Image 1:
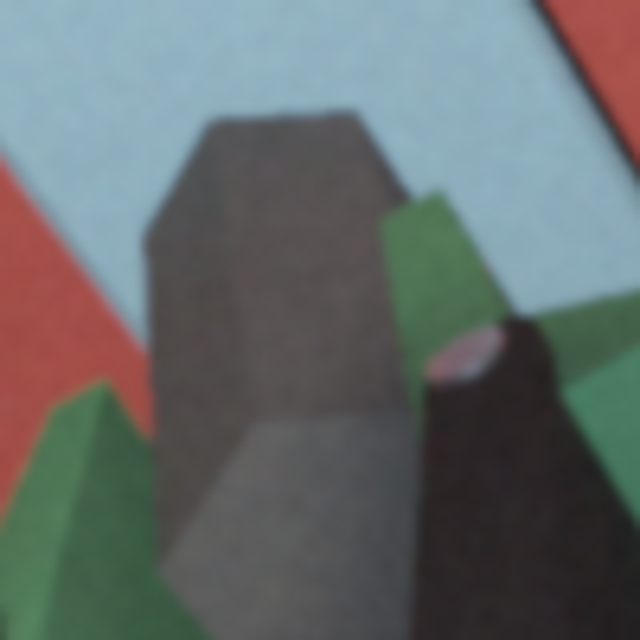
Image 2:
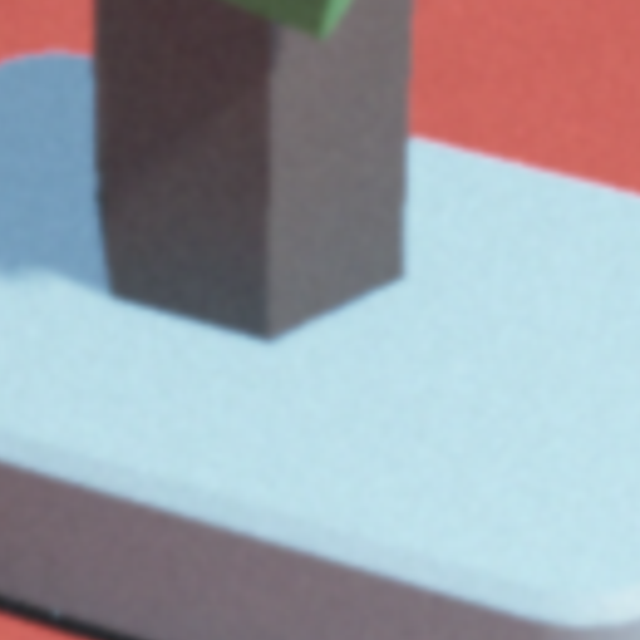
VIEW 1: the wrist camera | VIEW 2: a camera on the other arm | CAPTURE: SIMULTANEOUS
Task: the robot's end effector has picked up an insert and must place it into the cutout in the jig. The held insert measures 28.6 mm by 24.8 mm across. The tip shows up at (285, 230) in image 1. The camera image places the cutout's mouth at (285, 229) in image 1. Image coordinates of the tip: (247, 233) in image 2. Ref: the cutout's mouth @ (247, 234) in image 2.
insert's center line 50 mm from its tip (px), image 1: (348, 518)
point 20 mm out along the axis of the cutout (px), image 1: (306, 325)
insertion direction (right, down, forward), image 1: [-0.05, -0.25, 0.97]
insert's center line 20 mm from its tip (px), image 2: (248, 43)
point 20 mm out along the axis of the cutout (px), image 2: (249, 45)
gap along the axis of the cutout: 0 mm
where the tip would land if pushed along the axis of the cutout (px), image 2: (247, 234)
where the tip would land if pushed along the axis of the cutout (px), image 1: (285, 229)
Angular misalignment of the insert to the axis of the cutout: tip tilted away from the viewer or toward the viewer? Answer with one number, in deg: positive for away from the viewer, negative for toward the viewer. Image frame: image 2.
0
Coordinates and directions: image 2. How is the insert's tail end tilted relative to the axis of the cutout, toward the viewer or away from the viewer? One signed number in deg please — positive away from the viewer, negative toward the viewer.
0
